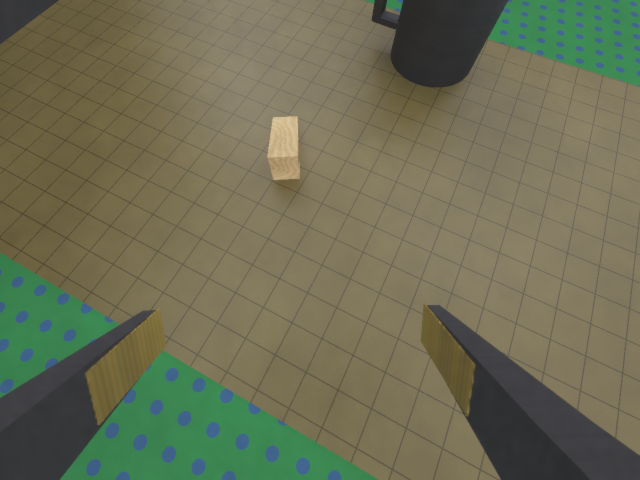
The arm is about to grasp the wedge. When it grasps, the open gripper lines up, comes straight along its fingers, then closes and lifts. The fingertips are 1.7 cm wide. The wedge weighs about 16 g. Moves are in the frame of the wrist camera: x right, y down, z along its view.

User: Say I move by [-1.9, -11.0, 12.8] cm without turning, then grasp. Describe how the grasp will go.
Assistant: It's held firmly, and lifts cleanly.

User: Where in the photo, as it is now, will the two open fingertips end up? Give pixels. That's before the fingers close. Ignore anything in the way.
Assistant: [223, 150] and [344, 148]

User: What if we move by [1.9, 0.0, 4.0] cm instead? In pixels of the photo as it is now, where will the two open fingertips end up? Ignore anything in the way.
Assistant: [239, 304] and [430, 300]

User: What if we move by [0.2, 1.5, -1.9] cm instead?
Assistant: [138, 391] and [449, 384]
